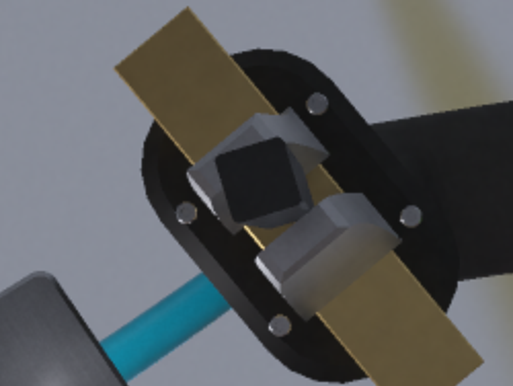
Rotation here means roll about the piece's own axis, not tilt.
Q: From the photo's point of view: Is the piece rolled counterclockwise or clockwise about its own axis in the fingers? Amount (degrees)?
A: 23° clockwise
